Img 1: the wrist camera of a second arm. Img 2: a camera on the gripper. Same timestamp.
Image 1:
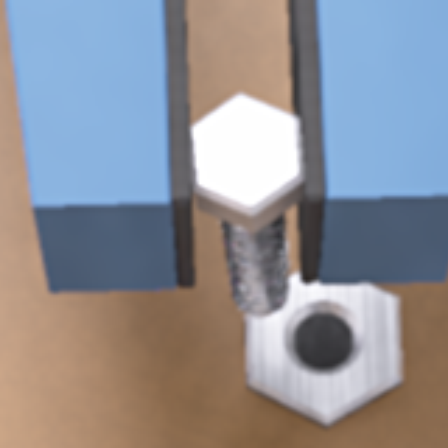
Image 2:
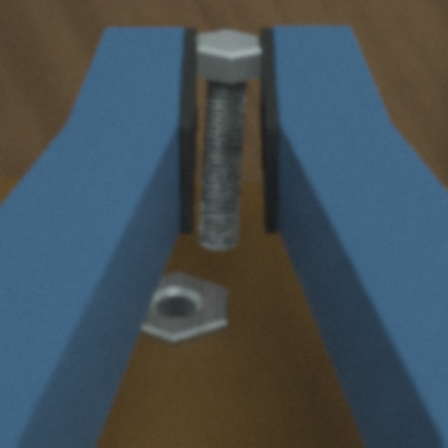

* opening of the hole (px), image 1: [323, 337]
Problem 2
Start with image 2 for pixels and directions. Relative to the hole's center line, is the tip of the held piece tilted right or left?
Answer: left
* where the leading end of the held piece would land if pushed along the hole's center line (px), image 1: [261, 334]
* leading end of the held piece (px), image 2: [218, 241]
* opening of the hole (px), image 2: [175, 302]
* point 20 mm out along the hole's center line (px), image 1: [331, 204]
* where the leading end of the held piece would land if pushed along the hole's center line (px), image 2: [217, 304]
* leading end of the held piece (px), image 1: [261, 289]
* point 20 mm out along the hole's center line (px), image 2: [175, 126]
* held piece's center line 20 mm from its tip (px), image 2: [228, 54]
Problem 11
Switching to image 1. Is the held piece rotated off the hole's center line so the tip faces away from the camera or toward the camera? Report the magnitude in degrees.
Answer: away, 4°
